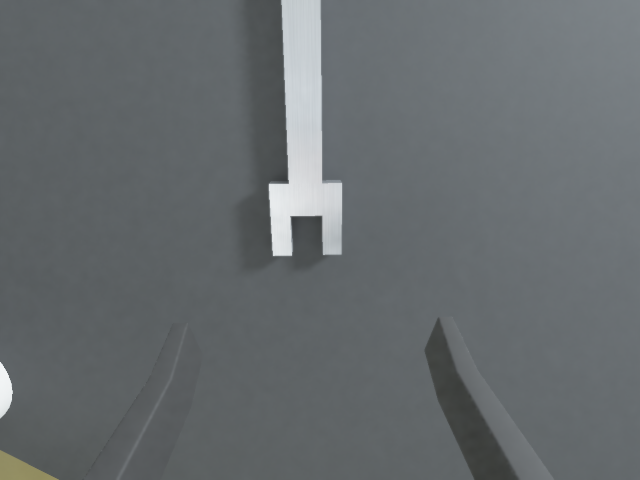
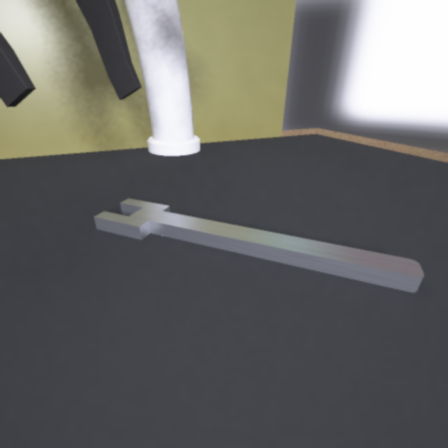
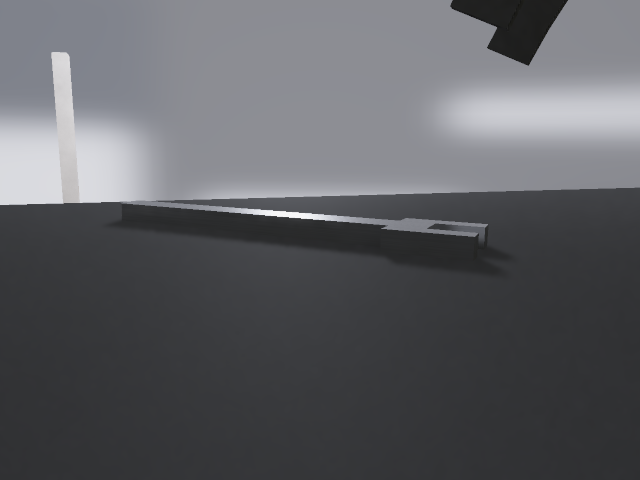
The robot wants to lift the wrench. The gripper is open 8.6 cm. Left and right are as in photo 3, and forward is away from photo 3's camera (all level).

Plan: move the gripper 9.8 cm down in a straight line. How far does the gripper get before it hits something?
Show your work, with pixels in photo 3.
Path of the gripper's tip: [495, 41] to [480, 256]
Height above the table: 9.6 cm to -0.2 cm
After 9.2 cm, a finger hits the table at [513, 240].
Answer: About 9.2 cm
